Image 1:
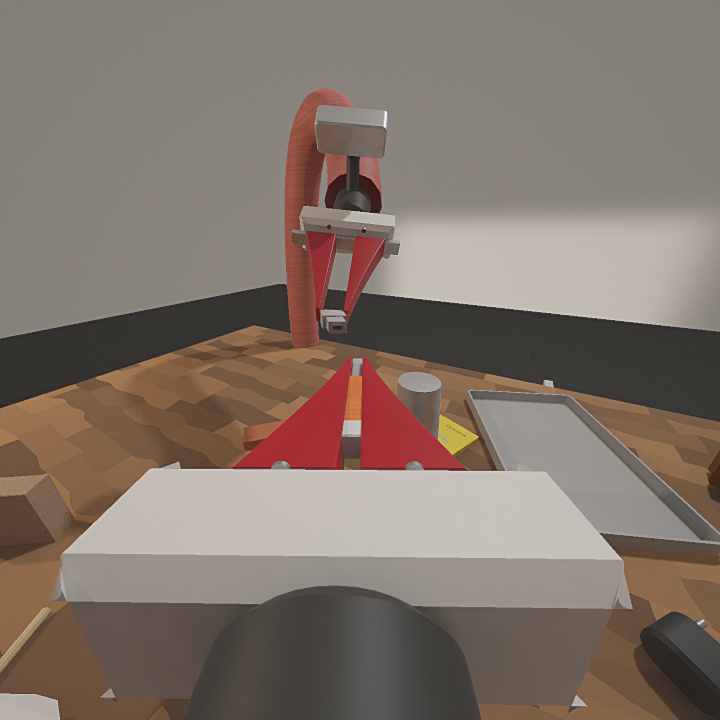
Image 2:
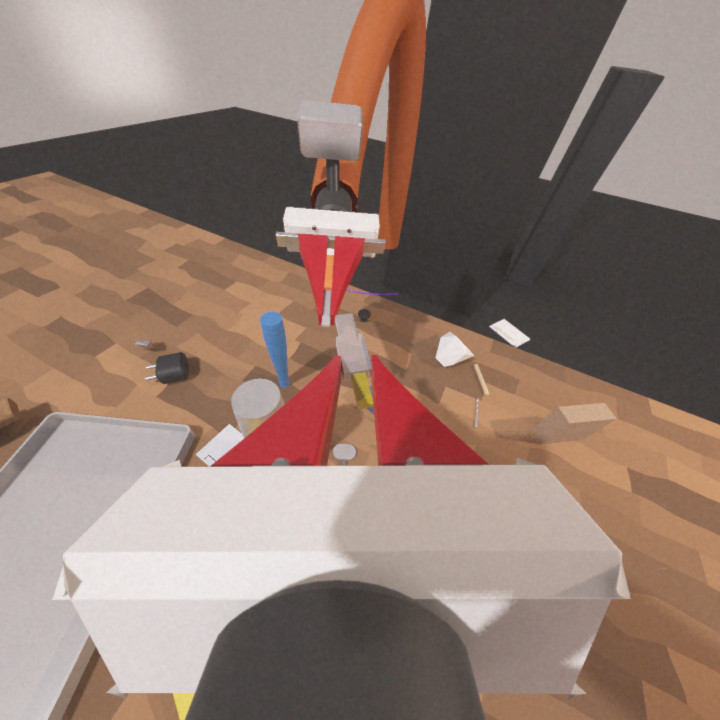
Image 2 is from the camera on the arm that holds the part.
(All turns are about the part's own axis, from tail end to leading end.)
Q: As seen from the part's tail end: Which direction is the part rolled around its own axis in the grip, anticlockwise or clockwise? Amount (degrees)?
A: 5° clockwise
